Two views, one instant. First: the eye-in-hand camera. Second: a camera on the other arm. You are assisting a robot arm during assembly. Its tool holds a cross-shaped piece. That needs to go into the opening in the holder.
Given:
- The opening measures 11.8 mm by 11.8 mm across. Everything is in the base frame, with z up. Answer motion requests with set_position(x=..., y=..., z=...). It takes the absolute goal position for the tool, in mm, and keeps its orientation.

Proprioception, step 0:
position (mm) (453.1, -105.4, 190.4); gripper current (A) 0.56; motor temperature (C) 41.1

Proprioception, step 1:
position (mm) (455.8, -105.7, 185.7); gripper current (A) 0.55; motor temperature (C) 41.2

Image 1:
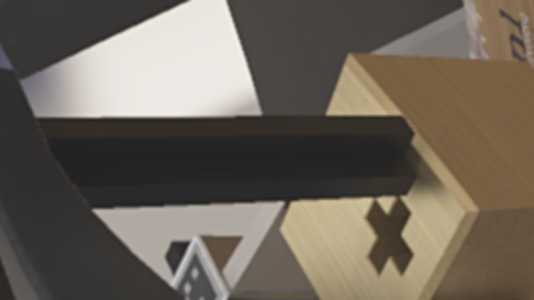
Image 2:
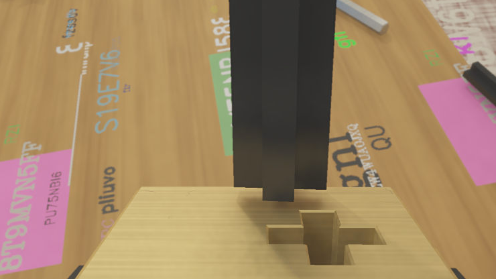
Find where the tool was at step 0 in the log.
(453.1, -105.4, 190.4)

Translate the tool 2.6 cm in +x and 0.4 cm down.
set_position(x=481.8, y=-105.7, z=181.7)
